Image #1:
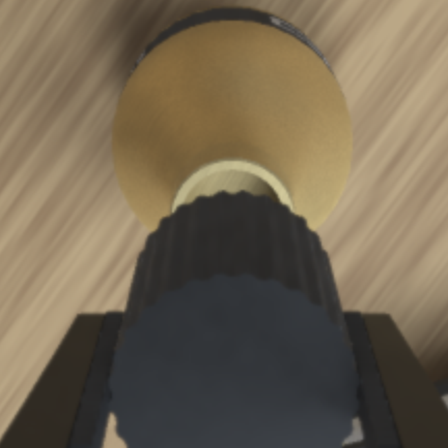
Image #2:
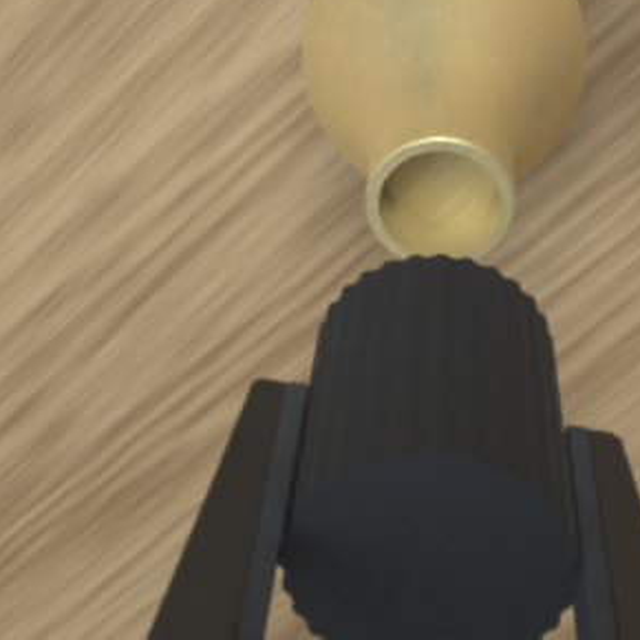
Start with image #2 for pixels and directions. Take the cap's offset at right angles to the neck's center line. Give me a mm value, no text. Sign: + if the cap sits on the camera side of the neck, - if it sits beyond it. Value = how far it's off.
-1
